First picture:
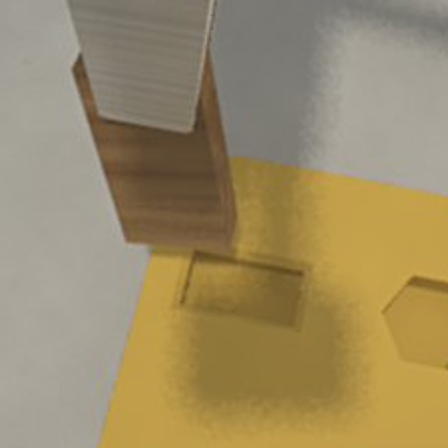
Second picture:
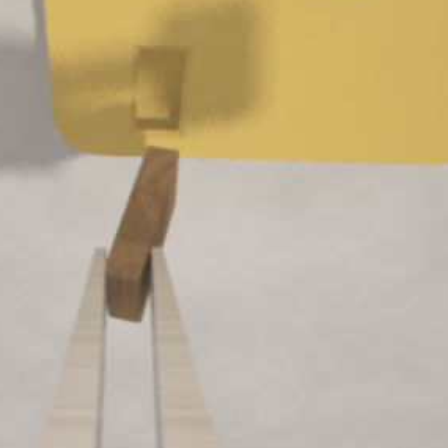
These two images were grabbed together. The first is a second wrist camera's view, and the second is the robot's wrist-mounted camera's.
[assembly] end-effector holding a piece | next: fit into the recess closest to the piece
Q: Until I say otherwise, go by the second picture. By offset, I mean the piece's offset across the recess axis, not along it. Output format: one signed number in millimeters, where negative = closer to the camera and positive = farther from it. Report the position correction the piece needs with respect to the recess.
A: -14.7
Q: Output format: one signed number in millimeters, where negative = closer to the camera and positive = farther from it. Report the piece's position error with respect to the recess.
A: 14.7
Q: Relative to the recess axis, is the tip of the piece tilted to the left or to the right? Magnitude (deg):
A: Right, 16 degrees
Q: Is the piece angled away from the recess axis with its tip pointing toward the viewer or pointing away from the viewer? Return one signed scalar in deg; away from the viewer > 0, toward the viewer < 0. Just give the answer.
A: -9
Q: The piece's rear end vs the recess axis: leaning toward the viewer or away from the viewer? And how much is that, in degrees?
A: Away, 9 degrees
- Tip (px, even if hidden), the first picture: (182, 232)
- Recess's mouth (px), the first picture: (242, 284)
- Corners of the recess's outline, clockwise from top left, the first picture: (193, 246), (305, 268), (294, 324), (179, 301)
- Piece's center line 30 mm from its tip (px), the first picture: (159, 134)
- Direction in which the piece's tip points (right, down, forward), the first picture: [0.18, 0.66, 0.72]
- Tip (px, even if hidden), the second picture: (163, 173)
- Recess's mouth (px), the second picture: (160, 94)
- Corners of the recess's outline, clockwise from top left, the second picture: (139, 51), (187, 52), (178, 133), (135, 132)
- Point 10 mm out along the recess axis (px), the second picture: (161, 108)
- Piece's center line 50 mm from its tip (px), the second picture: (124, 294)
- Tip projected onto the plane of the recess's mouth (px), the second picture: (160, 132)
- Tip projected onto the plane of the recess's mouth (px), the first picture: (186, 277)
